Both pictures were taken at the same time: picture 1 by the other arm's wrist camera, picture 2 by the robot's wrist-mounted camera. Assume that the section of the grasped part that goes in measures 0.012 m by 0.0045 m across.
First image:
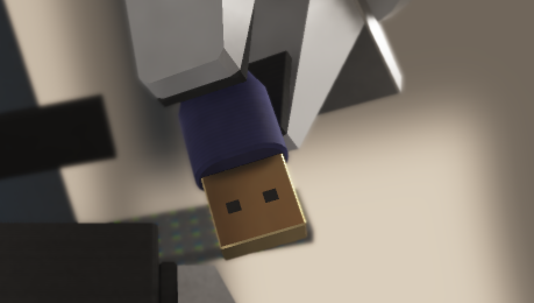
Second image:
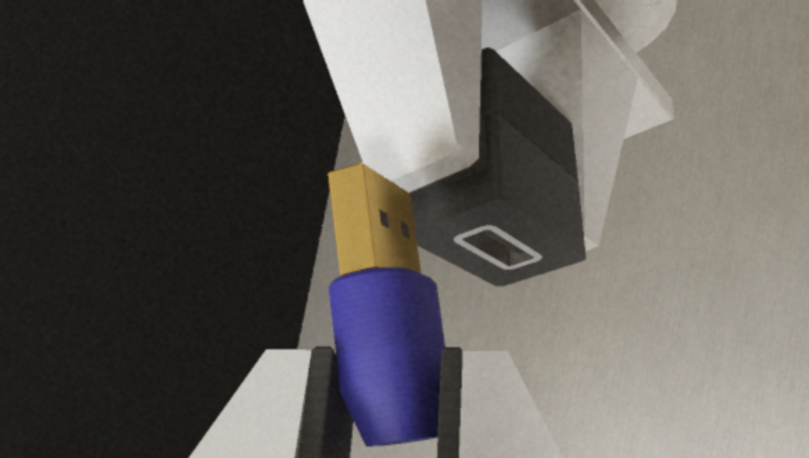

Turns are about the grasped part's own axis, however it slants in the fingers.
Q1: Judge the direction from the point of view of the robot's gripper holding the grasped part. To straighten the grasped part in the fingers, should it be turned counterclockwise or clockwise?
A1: clockwise
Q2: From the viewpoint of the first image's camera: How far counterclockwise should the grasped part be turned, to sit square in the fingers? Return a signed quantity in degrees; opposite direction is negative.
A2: +19.0
